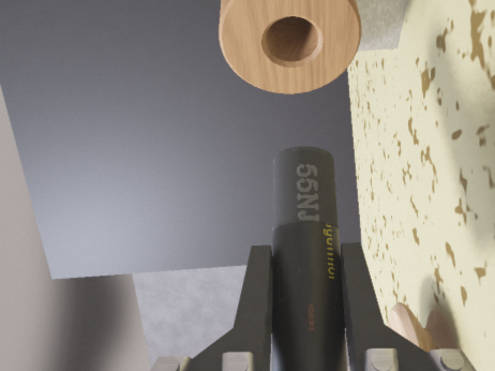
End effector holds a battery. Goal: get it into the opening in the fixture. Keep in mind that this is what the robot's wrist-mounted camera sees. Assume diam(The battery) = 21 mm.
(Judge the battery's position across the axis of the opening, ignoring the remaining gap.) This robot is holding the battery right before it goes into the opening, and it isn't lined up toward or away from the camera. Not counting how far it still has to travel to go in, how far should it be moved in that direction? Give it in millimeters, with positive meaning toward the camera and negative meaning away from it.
+5 mm
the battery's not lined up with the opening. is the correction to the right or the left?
to the left
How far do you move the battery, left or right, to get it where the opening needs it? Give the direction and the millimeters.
1 mm left
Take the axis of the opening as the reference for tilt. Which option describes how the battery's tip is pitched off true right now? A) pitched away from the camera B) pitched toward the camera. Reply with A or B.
B
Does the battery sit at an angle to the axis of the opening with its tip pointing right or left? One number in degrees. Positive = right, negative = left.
3
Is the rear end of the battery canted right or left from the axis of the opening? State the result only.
Left
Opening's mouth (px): (292, 43)
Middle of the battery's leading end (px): (303, 160)
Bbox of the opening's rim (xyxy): [265, 18, 318, 64]
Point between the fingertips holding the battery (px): (306, 261)
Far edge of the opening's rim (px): (294, 64)
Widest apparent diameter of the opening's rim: 53 px
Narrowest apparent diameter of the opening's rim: 45 px
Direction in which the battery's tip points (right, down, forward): [-0.02, -0.92, 0.40]
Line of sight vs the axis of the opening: 37°
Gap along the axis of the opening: 56 mm
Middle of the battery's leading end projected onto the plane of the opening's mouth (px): (294, 52)
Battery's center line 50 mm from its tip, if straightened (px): (315, 306)
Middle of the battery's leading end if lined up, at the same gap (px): (300, 152)
